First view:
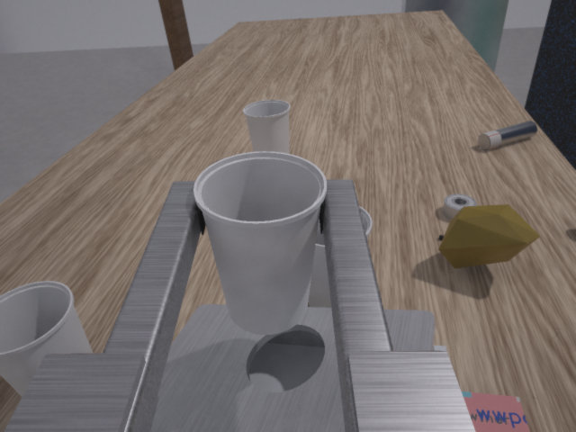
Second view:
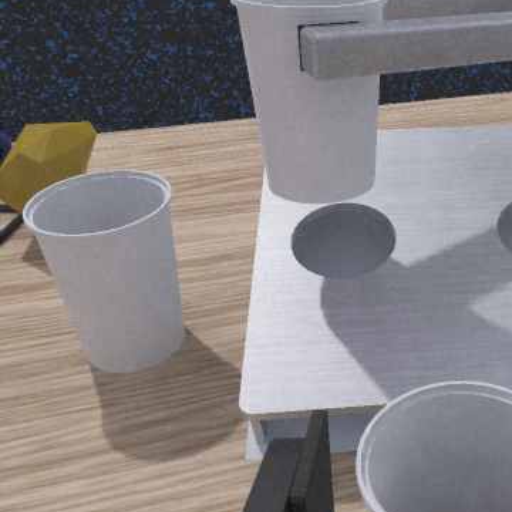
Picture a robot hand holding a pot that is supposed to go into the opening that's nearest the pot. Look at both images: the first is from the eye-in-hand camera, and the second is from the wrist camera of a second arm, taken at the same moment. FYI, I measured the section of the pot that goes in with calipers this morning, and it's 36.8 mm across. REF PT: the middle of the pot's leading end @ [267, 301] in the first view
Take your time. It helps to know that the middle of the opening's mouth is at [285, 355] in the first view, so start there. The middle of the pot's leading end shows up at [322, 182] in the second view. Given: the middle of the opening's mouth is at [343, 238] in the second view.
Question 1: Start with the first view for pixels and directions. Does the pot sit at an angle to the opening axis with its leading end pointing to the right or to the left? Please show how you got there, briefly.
Leading end at [267, 301]
50 mm back along its center line: [262, 214]
If it were straight, that would be at [226, 211]
The difference has a component of 30.4 px to the right
At about 2.54 px/mm, that's 30.4 / 2.54 = 12.0 mm
Its back end leans asin(12.0 / 50) = 14° that way, so its leading end points to the left
So: Left

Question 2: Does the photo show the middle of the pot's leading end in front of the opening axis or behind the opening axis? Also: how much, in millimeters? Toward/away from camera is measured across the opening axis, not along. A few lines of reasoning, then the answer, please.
The first view: leading end at [267, 301], opening at [285, 355]
The second view: leading end at [322, 182], opening at [343, 238]
Let g be the gap along the axis, d the offset away from the first view's camera, and s the offset to the right in the first view
s ≈ 3.2 mm
In the first view it looks 24.6 mm out along the axis: 0.71 g + 0.7 d - 0.01 s = 24.6
In the second view it looks 20.6 mm out along the axis: 0.69 g - 0.43 d + 0.58 s = 20.6
Solving: g = 30.1 mm, d = 4.7 mm
So: Behind, 4.7 mm

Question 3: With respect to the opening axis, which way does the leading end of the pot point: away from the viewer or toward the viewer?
Away
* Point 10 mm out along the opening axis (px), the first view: [278, 341]
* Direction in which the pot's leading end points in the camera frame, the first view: [0.01, 0.80, 0.60]
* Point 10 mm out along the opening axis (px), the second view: [342, 220]
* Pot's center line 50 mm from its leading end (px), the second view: [313, 39]
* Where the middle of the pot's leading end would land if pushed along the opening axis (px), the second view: [328, 240]
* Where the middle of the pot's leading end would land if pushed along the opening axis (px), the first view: [288, 346]

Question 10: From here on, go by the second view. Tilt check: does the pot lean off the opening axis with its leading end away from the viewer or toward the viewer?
Toward
